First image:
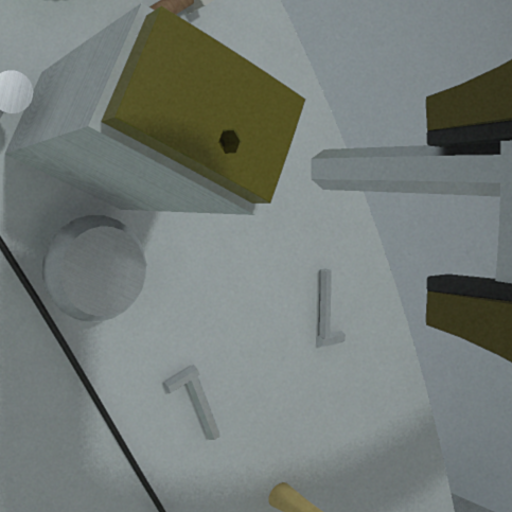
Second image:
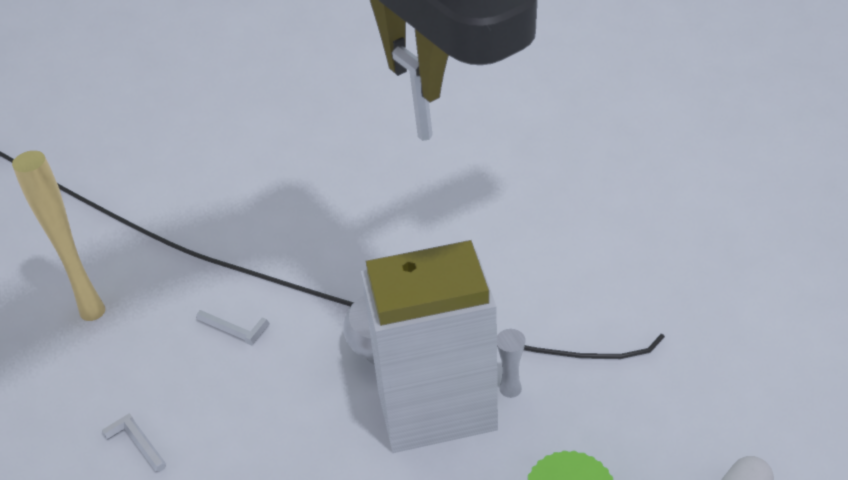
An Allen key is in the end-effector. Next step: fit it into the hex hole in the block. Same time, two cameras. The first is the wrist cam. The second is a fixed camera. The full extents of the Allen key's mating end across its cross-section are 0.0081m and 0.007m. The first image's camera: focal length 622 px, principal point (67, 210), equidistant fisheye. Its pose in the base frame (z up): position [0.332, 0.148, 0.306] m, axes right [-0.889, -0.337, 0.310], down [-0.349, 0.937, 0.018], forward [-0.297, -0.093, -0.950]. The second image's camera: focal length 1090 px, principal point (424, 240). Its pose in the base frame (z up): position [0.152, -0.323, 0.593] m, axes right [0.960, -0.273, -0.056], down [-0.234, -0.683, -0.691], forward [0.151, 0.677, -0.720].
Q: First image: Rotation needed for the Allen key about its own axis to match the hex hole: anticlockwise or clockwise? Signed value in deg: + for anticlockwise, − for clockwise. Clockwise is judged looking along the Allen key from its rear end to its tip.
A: -24
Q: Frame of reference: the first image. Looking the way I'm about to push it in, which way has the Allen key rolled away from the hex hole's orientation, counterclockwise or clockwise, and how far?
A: Counterclockwise, 24°.
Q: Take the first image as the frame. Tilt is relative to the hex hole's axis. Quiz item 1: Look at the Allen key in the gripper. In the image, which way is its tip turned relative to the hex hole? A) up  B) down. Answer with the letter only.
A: A
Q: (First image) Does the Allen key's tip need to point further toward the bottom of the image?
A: Yes
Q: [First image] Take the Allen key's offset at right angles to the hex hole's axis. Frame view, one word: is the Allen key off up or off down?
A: down
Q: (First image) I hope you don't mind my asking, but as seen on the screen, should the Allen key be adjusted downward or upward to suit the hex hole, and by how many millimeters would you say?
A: Upward, 9.3 mm
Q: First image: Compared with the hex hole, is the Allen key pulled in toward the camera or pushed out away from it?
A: Pulled in
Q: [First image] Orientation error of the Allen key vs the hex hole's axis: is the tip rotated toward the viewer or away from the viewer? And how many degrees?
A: toward, 1°
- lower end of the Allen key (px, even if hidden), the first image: (322, 169)
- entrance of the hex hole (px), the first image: (230, 141)
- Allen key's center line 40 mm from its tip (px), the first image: (488, 169)
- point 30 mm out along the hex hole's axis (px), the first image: (286, 133)
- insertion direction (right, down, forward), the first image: [-0.31, -0.02, 0.95]
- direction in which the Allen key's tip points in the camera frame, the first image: [-0.33, -0.05, 0.94]
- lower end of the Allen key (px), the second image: (425, 136)
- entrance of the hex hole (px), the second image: (409, 266)
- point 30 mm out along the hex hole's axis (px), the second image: (405, 229)
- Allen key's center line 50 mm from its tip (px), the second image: (416, 60)
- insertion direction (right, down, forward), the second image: [0.06, 0.69, 0.72]
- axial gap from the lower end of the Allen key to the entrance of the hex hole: 74.6 mm
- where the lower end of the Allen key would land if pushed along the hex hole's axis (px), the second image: (432, 233)
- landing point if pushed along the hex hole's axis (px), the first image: (159, 179)
